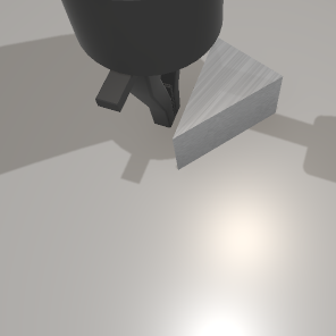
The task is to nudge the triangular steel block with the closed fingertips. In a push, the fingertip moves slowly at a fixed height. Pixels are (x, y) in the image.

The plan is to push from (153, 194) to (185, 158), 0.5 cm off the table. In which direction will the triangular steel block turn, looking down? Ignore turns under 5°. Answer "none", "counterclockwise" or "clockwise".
none
